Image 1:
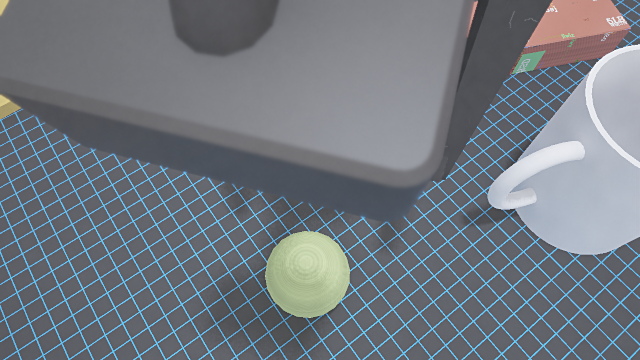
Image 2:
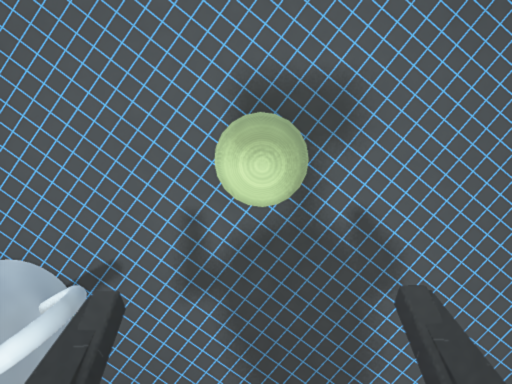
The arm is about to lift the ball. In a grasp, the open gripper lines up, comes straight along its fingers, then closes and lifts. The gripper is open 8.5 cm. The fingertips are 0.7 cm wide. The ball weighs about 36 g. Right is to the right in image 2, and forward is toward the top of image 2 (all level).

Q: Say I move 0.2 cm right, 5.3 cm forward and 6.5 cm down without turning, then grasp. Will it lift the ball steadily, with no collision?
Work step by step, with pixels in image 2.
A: Open fingertips: [172, 129] and [353, 125]
Their height above the table: 3.9 cm
Way in: clear.
The fingers overlap it by 0.9 cm from their tips.
They meet a corner or a slope.
That's too steep for friction to hold.
Answer: No.

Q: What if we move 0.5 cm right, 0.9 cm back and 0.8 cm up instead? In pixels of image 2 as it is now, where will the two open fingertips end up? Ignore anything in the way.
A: [133, 340] and [421, 335]

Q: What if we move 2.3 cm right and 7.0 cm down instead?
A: [220, 234] and [387, 230]

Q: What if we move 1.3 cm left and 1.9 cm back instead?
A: [87, 353] and [352, 348]

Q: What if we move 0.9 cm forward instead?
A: [121, 272] and [398, 267]

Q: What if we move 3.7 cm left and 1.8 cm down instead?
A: [40, 275] and [274, 271]

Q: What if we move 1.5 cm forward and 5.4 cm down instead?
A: [165, 213] and [351, 209]
